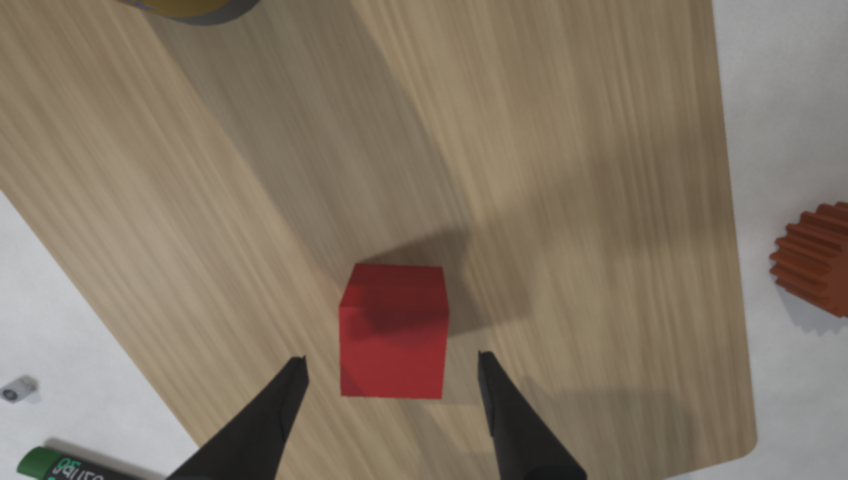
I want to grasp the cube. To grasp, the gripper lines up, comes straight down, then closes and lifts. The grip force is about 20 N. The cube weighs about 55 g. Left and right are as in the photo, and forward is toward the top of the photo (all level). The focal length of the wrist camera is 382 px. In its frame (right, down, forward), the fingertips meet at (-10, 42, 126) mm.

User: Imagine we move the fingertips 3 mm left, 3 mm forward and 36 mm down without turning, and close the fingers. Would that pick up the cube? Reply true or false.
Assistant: true

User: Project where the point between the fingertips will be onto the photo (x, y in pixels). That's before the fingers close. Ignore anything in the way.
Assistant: (389, 304)

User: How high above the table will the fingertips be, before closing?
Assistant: 18 mm
